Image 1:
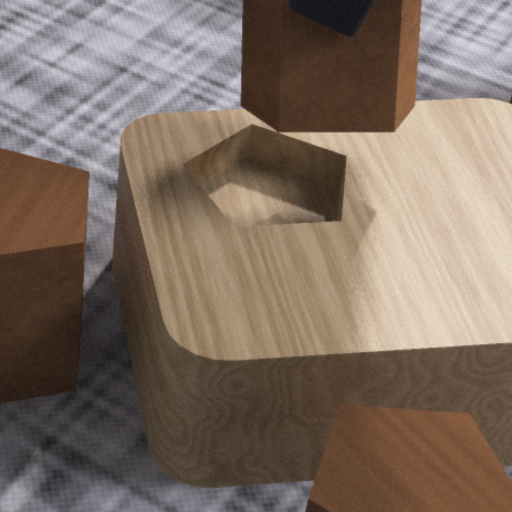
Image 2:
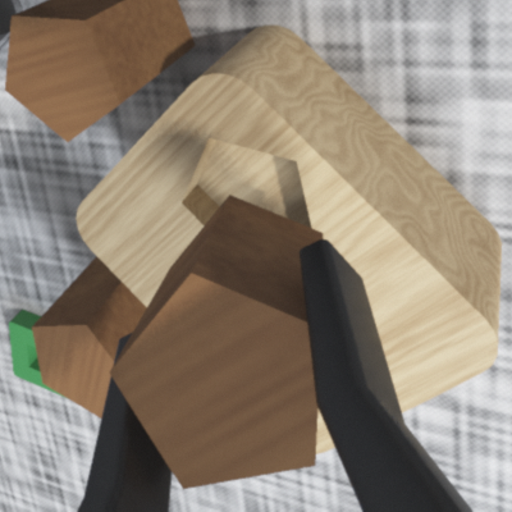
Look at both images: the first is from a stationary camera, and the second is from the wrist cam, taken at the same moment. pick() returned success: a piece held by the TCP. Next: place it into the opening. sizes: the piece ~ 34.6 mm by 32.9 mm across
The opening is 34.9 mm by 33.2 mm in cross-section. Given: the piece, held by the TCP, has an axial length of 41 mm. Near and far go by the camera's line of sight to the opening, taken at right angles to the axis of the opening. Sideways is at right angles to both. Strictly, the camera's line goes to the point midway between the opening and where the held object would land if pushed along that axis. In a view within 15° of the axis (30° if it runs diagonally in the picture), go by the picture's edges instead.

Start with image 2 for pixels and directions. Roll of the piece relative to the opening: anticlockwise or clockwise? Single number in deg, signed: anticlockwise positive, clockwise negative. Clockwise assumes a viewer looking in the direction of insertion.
-12
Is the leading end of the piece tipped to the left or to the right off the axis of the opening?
Left
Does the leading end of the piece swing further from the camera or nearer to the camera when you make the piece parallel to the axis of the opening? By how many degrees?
Nearer, 21°
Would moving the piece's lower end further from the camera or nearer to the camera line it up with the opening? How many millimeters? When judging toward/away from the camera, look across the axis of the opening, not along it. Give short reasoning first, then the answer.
Image 2: leading end at x=252, y=275, opening at x=247, y=203
Image 1: leading end at x=329, y=113, opening at x=271, y=177
Let g be the gap along the axis, d the offset away from image 2's camera, and s the offset to the right in image 2
s ≈ 9.2 mm
In image 2 it looks 11.9 mm out along the axis: 0.64 g + 0.77 d - 0.03 s = 11.9
In image 1 it looks 14.2 mm out along the axis: 0.79 g - 0.51 d + 0.34 s = 14.2
Solving: g = 15.8 mm, d = 2.7 mm
Final answer: Nearer, 2.7 mm
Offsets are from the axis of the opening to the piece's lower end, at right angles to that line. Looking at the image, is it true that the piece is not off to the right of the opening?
No
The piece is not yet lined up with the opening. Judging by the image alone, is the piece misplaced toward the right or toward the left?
Toward the right
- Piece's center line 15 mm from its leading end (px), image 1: x=332, y=37
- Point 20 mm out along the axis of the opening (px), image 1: x=284, y=97
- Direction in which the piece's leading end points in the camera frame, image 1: [0.03, 0.94, 0.35]
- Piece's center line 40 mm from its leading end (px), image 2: x=223, y=382
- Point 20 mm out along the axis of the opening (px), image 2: x=213, y=254
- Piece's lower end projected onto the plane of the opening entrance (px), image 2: x=275, y=232
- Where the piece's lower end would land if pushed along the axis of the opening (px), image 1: x=317, y=175
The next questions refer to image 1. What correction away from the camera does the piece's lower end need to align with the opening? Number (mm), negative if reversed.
-3.0
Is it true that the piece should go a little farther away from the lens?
No
